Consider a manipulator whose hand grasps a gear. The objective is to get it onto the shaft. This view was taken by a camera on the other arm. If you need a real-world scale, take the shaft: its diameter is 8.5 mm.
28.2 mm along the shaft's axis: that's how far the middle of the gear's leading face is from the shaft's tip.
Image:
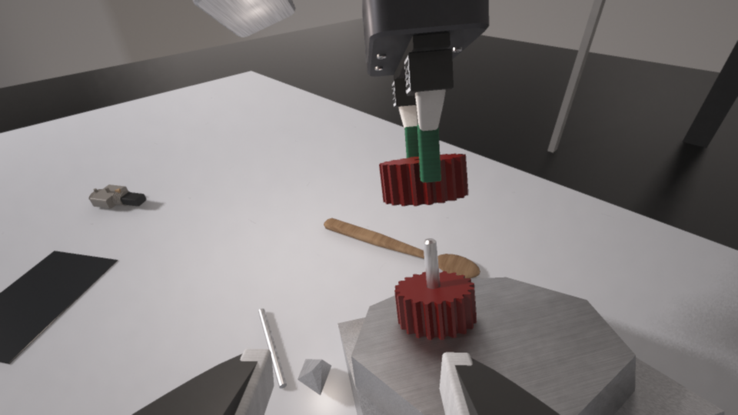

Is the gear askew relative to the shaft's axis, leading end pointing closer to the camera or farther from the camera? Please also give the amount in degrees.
0°
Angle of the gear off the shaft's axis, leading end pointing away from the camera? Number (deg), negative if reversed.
0
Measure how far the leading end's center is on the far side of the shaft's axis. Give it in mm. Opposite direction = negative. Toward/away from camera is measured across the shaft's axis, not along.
-4.1
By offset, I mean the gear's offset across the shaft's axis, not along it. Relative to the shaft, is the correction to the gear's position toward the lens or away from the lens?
Away from the lens
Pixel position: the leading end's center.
(425, 196)
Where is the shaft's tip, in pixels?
(429, 239)
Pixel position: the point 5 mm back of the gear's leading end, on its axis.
(424, 188)
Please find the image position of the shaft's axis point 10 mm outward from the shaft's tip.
(427, 224)
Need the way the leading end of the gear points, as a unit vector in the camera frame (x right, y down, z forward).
[0.12, 0.97, 0.19]
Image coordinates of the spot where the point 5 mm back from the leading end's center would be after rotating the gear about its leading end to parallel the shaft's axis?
(424, 188)
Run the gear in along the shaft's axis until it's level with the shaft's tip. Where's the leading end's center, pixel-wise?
(429, 241)
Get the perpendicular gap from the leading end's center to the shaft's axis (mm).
4.1
